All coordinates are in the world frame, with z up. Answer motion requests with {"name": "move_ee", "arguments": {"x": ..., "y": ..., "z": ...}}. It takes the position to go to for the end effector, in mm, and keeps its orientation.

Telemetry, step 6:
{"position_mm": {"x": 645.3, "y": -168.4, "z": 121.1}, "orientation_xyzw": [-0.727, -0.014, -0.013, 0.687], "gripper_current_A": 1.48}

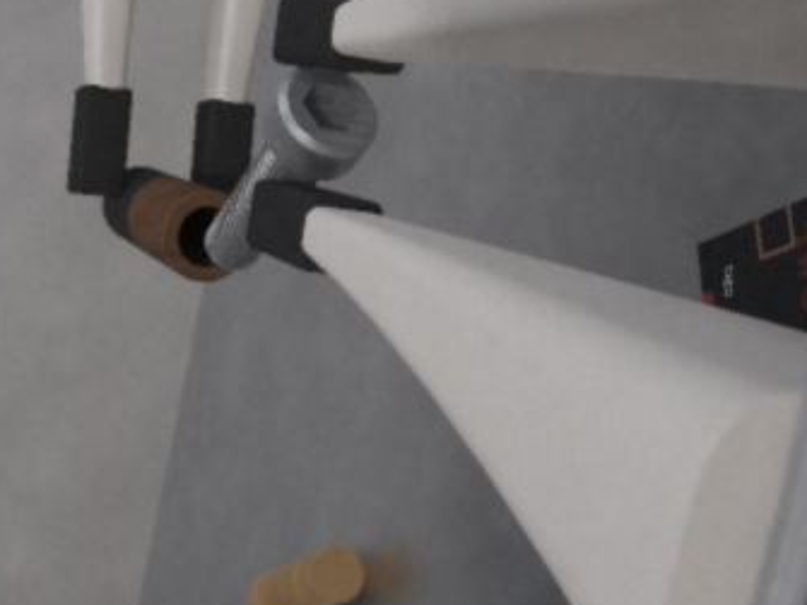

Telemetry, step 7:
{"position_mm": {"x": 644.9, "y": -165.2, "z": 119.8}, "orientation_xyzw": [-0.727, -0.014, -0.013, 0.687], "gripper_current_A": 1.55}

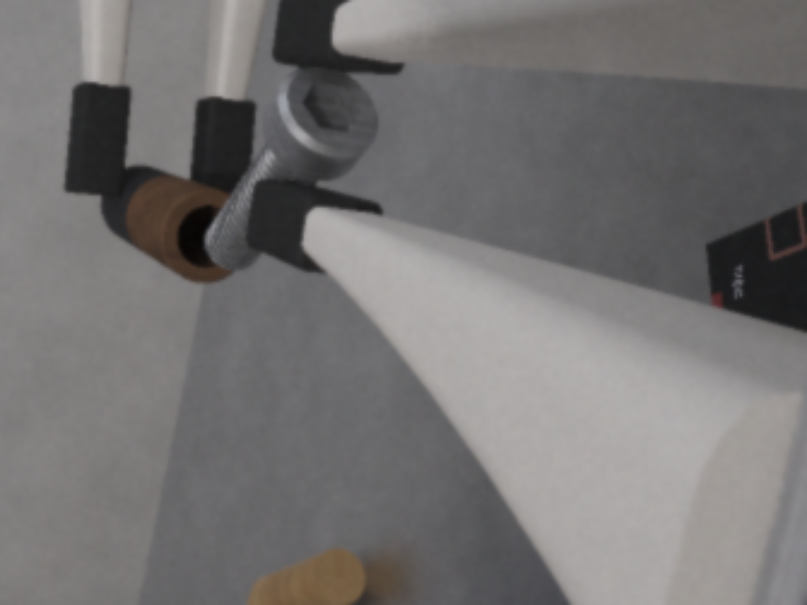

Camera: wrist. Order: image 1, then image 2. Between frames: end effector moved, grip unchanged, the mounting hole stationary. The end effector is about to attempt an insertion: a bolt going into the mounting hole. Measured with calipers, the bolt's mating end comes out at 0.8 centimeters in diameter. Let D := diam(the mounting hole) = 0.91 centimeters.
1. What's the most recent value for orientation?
[-0.727, -0.014, -0.013, 0.687]
